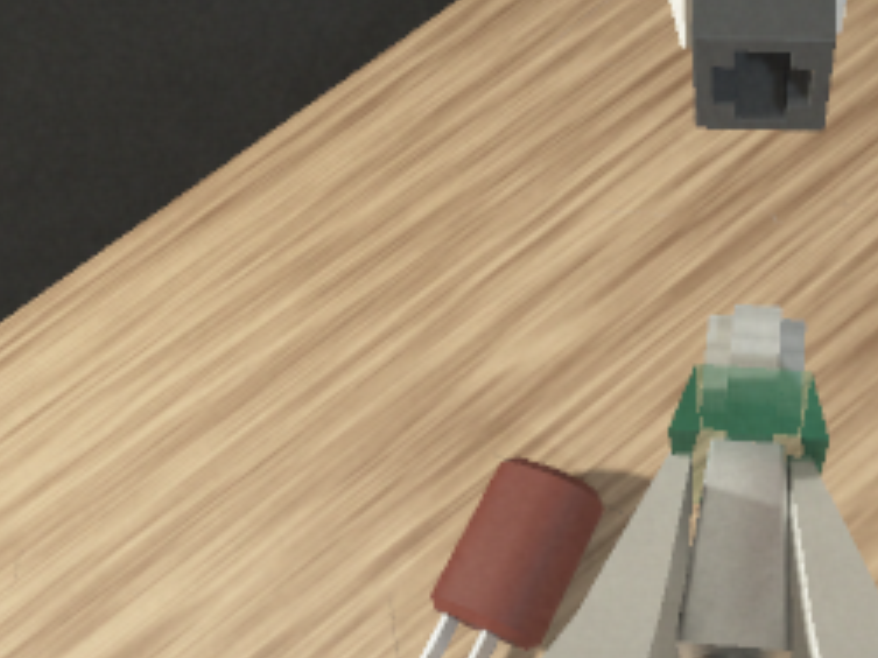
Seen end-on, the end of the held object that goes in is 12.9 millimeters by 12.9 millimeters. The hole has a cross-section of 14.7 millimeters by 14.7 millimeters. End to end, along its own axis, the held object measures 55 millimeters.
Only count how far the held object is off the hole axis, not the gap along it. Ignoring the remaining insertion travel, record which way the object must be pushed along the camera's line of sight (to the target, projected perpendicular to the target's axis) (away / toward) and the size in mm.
Toward, 4.3 mm
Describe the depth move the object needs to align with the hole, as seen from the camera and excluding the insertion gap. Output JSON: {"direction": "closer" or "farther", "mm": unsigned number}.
{"direction": "closer", "mm": 4.3}
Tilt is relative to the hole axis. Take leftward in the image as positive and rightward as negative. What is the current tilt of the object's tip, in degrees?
-2°
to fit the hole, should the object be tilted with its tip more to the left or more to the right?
left
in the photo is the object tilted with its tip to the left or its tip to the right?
right
